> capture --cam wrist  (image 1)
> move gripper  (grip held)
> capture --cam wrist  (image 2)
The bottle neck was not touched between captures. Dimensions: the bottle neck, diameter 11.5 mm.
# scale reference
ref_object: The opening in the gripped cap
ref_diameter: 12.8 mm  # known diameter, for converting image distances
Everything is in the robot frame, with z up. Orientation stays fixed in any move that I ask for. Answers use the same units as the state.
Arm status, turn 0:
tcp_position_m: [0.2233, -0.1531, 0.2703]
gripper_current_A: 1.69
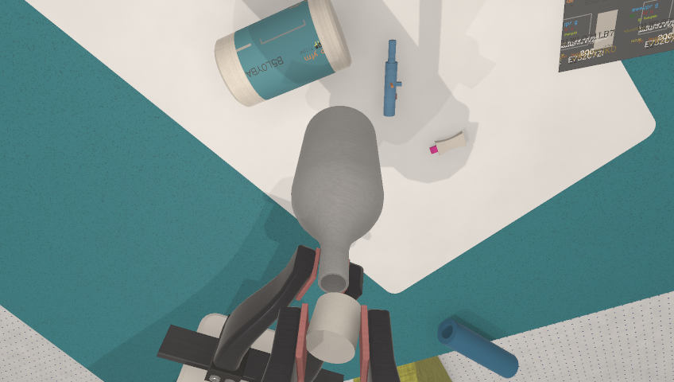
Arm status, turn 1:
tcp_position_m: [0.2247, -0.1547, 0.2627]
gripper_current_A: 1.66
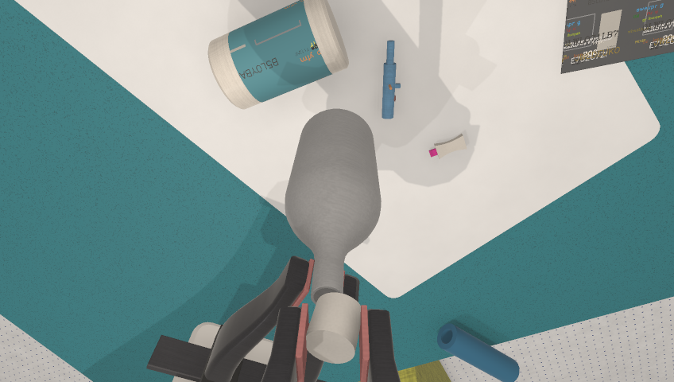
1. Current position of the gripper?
[0.2247, -0.1547, 0.2627]
